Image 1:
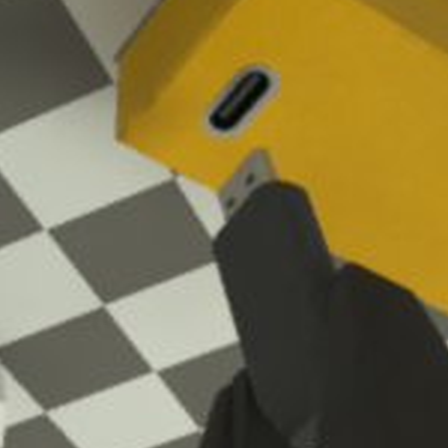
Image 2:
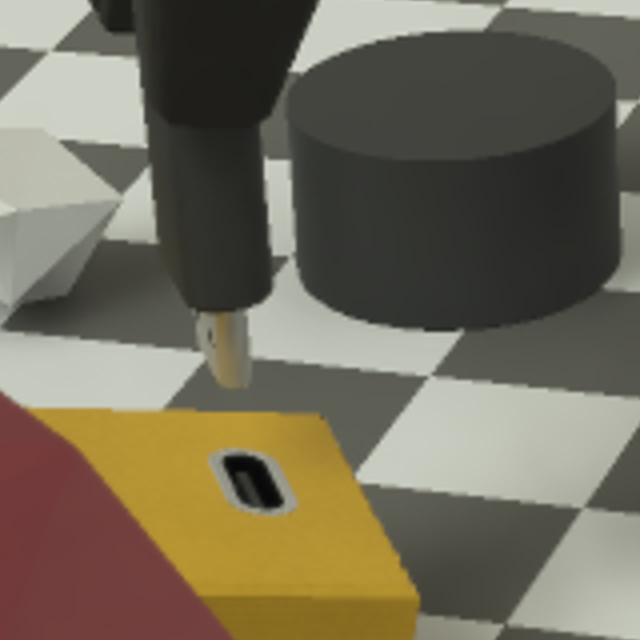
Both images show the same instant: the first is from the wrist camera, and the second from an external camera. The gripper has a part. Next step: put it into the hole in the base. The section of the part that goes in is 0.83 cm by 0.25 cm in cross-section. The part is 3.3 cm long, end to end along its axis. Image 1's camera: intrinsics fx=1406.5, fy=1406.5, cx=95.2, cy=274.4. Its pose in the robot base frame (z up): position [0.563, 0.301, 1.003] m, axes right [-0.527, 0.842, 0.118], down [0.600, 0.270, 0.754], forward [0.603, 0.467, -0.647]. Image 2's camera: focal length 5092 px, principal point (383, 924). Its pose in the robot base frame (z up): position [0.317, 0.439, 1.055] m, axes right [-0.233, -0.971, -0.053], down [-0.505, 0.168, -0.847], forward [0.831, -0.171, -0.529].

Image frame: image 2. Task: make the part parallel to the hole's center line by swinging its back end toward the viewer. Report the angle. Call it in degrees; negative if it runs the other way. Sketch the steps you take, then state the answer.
If it were straight, the part would be seen about 67° from end-on
It's seen about 62° from end-on
Its back end leans 67 - 62 = 5° toward the viewer, so its leading end points away from the viewer
Final answer: -5
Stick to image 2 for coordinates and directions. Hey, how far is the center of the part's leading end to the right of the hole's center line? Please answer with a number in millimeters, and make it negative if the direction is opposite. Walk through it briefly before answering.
Leading end at (225, 364), hole at (252, 482)
Gap along the axis ≈ 7.7 mm
Pushed straight in, it lands at (212, 463)
Its miss has a component of 41.7 px to the left
Scale that way ≈ 14.08 px/mm
Offset = 41.7 / 14.08 = 3.0 mm
Final answer: -3.0
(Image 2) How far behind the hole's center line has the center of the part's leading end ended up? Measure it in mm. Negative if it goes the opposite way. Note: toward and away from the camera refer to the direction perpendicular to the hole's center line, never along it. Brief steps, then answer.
Image 2: leading end at (225, 364), hole at (252, 482)
Image 1: leading end at (242, 172), hole at (239, 101)
Let g be the gap along the axis, d the offset away from image 2's camera, and s the offset to the right in image 2
s ≈ -3.0 mm
In image 2 it looks 8.0 mm out along the axis: 0.91 g + 0.41 d = 8.0
In image 1 it looks -0.1 mm across the axis (right is positive): -0.8 d - 0.6 s = -0.1
Solving: g = 7.7 mm, d = 2.4 mm
Final answer: 2.4
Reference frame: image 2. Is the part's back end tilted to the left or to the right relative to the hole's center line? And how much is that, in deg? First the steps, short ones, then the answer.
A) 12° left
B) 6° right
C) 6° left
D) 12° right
Leading end at (225, 364)
10 mm back along its center line: (212, 236)
If it were straight, that would be at (242, 232)
The difference has a component of 28.7 px to the left
At about 14.41 px/mm, that's 28.7 / 14.41 = 2.0 mm
Its back end leans asin(2.0 / 10) = 12° that way, so its leading end points to the right
Final answer: A
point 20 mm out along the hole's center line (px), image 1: (245, 222)
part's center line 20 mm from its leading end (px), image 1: (289, 314)
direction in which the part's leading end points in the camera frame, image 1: [-0.16, -0.74, 0.66]
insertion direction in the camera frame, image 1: [0.04, -0.69, 0.72]
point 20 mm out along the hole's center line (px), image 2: (287, 219)
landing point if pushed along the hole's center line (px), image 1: (240, 128)
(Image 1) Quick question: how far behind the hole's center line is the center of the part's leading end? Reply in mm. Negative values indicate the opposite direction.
3.7
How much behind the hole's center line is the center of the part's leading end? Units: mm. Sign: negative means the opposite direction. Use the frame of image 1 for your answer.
3.7
